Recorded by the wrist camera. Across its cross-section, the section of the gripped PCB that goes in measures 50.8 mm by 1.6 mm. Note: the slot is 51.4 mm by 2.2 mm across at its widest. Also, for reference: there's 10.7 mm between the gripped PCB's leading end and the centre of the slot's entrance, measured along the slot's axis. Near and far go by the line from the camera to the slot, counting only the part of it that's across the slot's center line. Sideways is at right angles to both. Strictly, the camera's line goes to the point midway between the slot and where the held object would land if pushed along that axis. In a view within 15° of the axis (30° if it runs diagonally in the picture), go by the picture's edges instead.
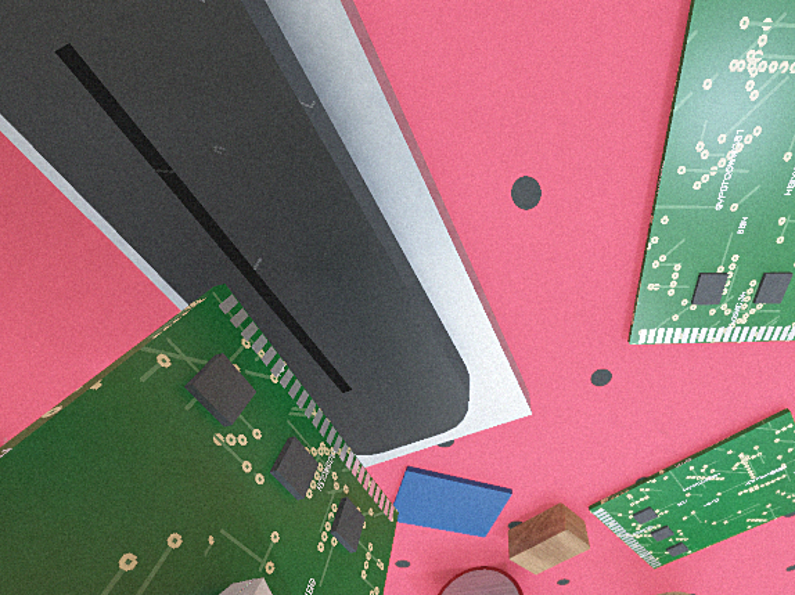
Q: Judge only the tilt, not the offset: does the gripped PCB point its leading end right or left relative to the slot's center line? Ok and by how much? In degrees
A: left, 0.5°
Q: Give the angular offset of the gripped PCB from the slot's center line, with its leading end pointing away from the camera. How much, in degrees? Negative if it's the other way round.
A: 1.2
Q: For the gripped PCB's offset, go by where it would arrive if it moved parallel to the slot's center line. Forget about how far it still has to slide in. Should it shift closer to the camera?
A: Yes
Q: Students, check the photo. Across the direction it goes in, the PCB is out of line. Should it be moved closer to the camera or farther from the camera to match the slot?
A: Closer
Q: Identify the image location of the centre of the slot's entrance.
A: [242, 265]
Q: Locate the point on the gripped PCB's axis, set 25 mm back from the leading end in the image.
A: [269, 558]
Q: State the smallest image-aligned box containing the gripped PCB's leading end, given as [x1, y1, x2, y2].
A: [217, 287, 397, 511]
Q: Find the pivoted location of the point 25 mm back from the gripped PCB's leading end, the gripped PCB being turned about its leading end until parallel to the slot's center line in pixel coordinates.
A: [265, 560]
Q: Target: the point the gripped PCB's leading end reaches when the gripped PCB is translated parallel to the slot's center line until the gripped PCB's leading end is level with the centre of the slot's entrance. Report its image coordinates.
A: [346, 388]
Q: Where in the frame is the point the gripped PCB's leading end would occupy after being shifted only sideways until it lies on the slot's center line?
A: [204, 293]
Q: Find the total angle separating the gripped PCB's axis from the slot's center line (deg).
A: 1.3°
